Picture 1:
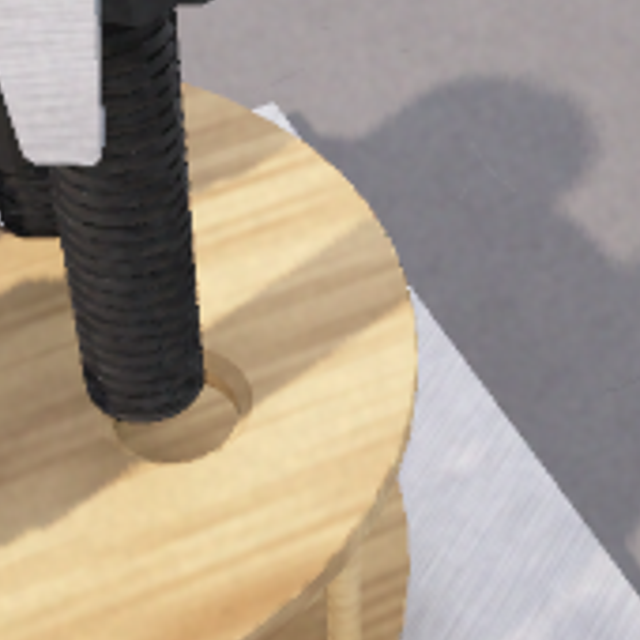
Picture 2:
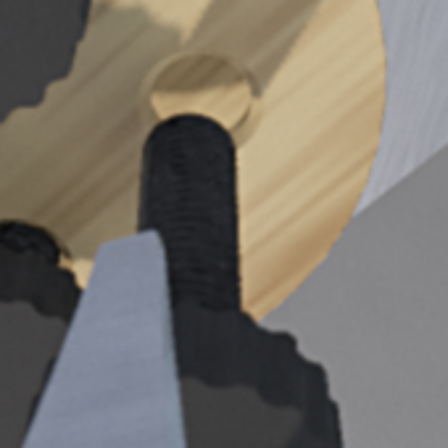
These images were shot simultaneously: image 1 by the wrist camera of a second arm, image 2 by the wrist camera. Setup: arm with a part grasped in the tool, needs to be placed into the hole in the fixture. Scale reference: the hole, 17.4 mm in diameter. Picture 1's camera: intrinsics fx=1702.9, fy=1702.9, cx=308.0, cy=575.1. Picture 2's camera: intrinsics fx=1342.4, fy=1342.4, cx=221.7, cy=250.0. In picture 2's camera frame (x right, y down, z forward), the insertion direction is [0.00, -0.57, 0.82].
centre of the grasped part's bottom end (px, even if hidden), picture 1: (145, 380)
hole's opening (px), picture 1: (174, 403)
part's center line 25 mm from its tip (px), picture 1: (127, 237)
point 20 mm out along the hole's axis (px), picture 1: (160, 298)
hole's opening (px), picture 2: (200, 106)
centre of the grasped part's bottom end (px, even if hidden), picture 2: (189, 151)
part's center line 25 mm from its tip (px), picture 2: (188, 235)
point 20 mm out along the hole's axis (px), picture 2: (198, 167)
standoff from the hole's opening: 0.8 cm
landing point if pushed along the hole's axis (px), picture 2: (190, 127)
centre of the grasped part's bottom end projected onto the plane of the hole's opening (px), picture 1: (151, 422)
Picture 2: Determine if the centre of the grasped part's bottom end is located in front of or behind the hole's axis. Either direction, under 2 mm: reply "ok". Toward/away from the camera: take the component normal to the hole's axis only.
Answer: behind
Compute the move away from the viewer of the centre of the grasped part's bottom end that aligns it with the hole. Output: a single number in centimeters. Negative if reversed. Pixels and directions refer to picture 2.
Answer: -0.4
